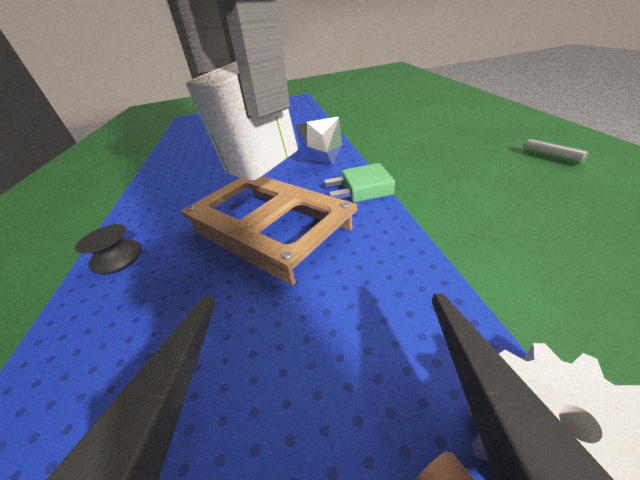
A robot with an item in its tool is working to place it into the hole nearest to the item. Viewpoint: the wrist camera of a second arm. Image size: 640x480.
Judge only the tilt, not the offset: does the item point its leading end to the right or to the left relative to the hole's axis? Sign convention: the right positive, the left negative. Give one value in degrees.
4

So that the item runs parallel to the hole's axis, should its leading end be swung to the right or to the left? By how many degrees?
4° left

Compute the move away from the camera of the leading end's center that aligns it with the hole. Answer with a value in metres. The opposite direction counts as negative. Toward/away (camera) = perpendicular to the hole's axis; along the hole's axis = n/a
-0.011

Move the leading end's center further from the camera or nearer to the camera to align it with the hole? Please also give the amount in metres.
0.011 m nearer

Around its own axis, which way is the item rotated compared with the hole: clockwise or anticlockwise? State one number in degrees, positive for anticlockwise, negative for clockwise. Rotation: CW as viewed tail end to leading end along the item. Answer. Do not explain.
0

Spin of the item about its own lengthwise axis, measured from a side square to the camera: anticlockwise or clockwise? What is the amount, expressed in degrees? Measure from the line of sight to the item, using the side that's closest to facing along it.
35° anticlockwise

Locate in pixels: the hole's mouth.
[293, 218]

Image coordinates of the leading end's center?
[262, 160]

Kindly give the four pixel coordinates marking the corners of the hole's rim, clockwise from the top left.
[254, 228], [297, 197], [331, 209], [289, 244]

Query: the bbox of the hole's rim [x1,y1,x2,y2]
[254, 197, 331, 244]

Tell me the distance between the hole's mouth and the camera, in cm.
18.8 cm

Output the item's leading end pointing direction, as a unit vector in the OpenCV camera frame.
[0.17, 0.71, 0.68]

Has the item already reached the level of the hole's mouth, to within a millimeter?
No

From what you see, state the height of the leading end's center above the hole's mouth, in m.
0.038

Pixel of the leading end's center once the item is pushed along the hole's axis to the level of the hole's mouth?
[276, 213]

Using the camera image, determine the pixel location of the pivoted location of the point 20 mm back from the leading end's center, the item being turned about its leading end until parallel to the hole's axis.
[253, 126]
